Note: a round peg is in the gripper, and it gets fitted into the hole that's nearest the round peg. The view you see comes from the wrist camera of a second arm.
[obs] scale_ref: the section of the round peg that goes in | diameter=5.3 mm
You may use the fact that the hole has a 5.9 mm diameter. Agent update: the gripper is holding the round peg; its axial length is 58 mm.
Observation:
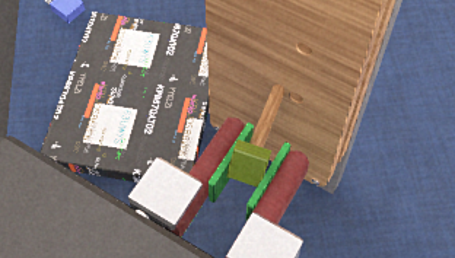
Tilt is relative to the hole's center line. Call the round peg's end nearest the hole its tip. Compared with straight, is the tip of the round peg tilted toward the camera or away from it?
The tip is tilted 32° away from the camera.
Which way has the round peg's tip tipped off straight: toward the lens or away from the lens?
Away from the lens, by 32°.
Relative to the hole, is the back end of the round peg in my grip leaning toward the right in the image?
Yes
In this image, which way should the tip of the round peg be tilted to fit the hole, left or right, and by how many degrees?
Right, 6 degrees
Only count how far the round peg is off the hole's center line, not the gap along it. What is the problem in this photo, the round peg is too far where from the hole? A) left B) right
A
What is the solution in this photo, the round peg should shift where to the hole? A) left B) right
B
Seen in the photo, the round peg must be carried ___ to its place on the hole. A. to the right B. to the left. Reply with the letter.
A
